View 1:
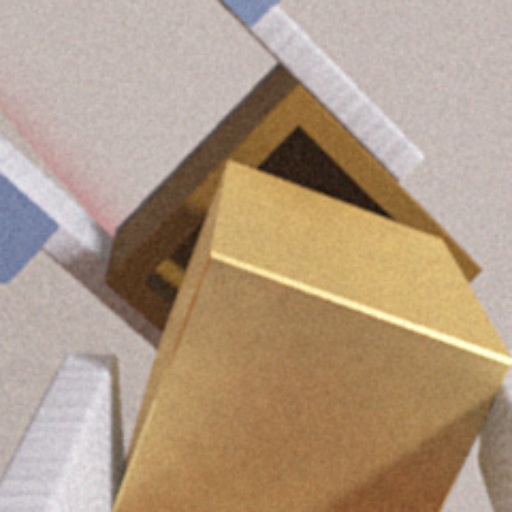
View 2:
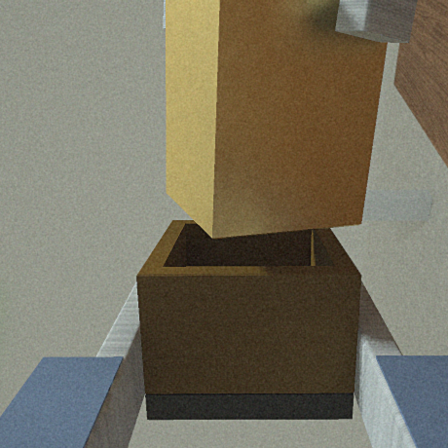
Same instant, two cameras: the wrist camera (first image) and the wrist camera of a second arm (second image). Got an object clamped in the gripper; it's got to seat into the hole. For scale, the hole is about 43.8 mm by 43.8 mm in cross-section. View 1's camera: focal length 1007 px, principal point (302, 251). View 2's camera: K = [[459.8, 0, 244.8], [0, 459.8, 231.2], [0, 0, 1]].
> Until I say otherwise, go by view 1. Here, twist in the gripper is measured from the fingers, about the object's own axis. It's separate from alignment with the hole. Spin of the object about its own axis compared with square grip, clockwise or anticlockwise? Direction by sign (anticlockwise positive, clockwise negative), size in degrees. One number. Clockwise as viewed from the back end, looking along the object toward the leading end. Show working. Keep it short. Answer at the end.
Across its leading end, its midline runs from (191, 264) to (395, 337)
Square in the fingers, that would run from (185, 303) to (404, 299)
So it's rolled about 22° clockwise
=> -22
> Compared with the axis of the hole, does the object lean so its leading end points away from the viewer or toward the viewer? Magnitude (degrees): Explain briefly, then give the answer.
If it were straight, the object would be seen about 20° from end-on
It's seen about 19° from end-on
Its back end leans 20 - 19 = 1° toward the viewer, so its leading end points away from the viewer
=> 1° away
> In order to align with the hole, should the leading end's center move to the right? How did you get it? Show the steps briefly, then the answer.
Leading end at (295, 301), hole at (298, 276)
Gap along the axis ≈ 10.0 mm
Pushed straight in, it lands at (289, 285)
Its miss has a component of 10.6 px to the left
Scale that way ≈ 4.94 px/mm
Offset = 10.6 / 4.94 = 2.1 mm
=> yes
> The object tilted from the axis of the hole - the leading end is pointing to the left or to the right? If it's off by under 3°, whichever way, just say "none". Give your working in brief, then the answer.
Leading end at (295, 301)
50 mm back along its center line: (303, 415)
If it were straight, that would be at (333, 415)
The difference has a component of 28.3 px to the left
At about 6.87 px/mm, that's 28.3 / 6.87 = 4.1 mm
Its back end leans asin(4.1 / 50) = 5° that way, so its leading end points to the right
=> right
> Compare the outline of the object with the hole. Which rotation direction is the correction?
Clockwise
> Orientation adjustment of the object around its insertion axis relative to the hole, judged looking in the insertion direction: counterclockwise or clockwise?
clockwise
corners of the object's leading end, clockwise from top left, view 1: (230, 162), (438, 240), (355, 428), (155, 360)
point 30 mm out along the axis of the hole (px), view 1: (317, 329)
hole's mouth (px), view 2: (248, 241)
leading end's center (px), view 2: (256, 208)
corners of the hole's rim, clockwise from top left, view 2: (185, 223), (311, 222), (334, 265), (162, 266)
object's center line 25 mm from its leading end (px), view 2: (262, 122)
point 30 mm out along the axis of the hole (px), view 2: (247, 139)
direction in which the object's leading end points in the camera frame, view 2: [-0.05, 0.94, 0.33]
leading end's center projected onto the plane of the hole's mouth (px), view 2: (256, 241)
